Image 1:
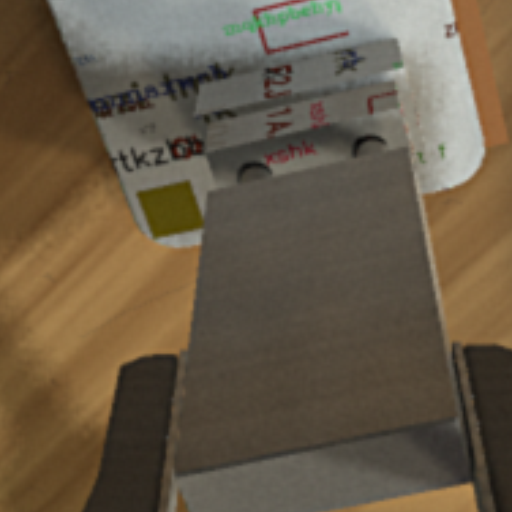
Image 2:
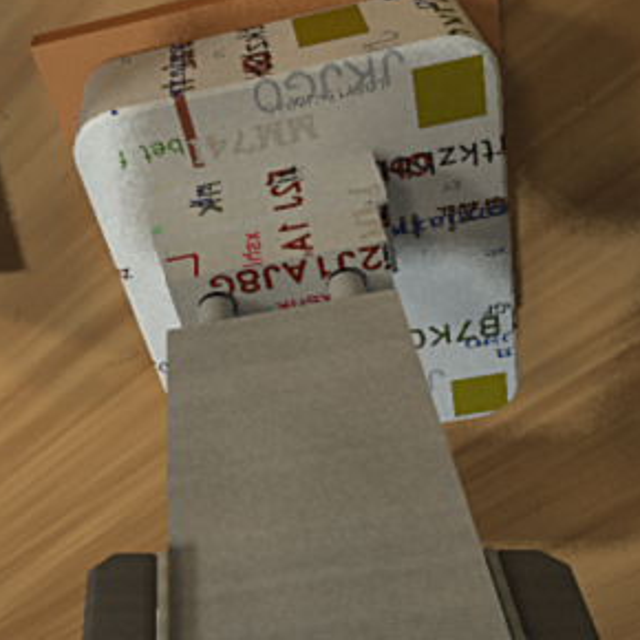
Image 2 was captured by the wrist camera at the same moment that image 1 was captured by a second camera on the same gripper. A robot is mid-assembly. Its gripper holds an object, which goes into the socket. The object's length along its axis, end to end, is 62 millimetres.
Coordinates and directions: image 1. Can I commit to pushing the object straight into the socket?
Yes. It's lined up and straight, so slide it straight in.

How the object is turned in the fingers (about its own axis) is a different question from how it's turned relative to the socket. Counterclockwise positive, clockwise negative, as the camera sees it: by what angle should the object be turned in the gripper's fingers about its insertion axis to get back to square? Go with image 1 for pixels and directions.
-13°
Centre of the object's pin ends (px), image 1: [314, 164]
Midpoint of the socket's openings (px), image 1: [311, 163]
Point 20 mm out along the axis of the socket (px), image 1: [314, 240]
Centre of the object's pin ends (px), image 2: [279, 293]
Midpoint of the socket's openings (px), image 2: [282, 293]
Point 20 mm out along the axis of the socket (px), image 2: [299, 399]
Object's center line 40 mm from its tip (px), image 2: [319, 541]
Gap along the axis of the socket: 0.2 mm
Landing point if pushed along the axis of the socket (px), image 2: [279, 293]
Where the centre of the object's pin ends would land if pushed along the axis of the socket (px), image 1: [314, 163]
